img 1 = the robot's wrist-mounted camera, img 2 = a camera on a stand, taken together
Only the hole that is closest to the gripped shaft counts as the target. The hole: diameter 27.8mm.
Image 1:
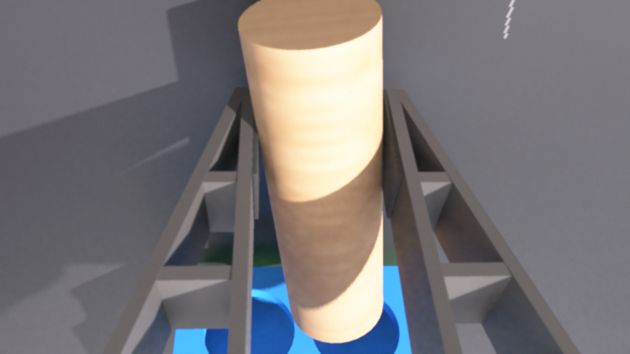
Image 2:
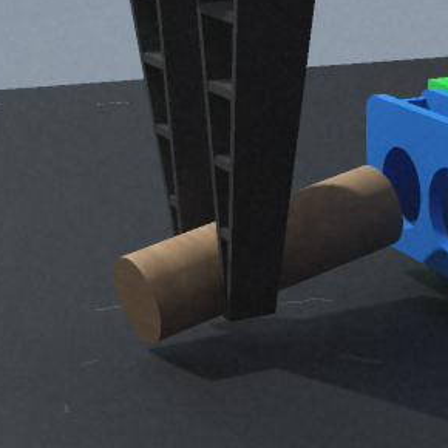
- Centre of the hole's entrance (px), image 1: (355, 328)
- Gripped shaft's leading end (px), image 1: (336, 302)
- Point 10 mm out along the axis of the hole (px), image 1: (359, 313)
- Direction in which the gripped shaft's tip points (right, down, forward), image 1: [0.08, 0.76, 0.65]
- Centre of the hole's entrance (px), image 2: (401, 188)
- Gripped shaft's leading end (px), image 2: (377, 205)
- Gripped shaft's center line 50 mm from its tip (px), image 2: (249, 256)
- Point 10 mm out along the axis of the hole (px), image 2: (374, 191)
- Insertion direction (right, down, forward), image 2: [0.87, -0.17, 0.46]
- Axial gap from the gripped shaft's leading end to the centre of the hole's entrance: 12.5 mm
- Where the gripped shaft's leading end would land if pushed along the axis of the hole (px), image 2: (411, 200)
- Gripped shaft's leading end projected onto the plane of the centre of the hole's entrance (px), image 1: (332, 321)
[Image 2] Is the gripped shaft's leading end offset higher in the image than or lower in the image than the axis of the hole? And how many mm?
Lower, 4.5 mm
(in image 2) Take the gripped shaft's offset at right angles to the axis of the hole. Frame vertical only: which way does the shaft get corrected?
Toward the top
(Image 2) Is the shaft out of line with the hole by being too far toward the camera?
Yes
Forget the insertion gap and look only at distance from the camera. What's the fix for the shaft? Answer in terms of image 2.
Move it away from the camera.
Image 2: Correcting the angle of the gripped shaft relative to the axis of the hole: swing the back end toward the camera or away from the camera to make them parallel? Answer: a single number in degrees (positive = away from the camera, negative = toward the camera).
+5
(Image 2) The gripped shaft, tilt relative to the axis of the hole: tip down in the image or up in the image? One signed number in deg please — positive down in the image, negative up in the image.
-11
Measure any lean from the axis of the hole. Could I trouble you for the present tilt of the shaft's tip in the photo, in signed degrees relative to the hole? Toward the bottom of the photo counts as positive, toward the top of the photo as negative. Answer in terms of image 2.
-11°
